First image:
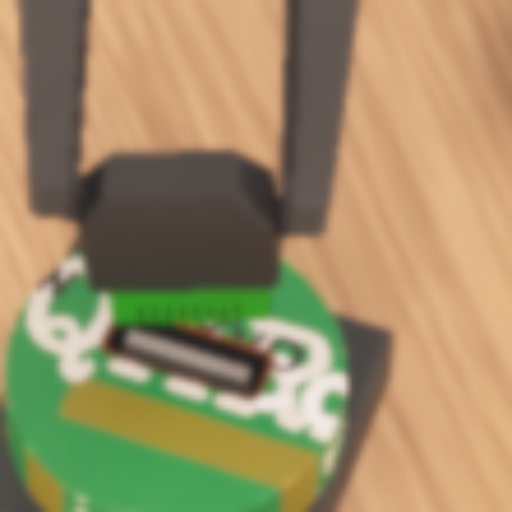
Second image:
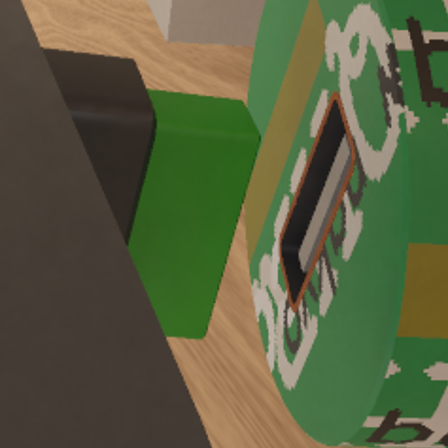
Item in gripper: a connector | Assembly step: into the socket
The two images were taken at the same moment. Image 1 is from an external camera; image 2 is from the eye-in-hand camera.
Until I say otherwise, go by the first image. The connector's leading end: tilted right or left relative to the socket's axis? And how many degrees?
5° right
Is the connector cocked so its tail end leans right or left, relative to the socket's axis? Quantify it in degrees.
5° left
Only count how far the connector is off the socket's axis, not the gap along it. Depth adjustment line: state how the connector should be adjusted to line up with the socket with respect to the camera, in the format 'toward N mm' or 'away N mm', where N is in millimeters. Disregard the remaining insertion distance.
toward 2 mm
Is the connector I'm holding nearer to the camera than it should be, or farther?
It's farther than it should be.
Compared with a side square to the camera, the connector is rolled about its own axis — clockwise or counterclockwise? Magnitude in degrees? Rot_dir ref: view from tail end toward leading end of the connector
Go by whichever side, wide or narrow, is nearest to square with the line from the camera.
10° clockwise
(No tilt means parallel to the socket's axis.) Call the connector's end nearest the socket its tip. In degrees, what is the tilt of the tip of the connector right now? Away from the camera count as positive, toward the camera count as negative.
-2°
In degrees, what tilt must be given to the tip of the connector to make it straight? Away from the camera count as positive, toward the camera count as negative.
+2°
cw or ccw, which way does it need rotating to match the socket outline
cw
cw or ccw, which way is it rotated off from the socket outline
ccw
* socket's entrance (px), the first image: x=187, y=352
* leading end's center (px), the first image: x=192, y=303
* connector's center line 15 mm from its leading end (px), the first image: x=181, y=237
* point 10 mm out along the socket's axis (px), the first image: x=187, y=312
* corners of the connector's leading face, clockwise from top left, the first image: x=113, y=284, x=273, y=280, x=272, y=322, x=111, y=325
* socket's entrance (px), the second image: x=314, y=205
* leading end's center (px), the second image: x=223, y=220
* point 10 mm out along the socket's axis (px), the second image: x=206, y=200
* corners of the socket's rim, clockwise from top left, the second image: x=336, y=94, x=354, y=157, x=293, y=308, x=279, y=246
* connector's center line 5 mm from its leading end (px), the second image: x=169, y=215
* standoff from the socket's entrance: 9 mm
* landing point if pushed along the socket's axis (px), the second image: x=320, y=225
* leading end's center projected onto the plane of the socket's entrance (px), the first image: x=192, y=338
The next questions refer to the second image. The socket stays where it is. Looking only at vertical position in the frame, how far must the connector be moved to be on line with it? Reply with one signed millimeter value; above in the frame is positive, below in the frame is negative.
+2 mm
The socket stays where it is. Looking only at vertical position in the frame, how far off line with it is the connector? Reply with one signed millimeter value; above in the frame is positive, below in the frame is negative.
-2 mm
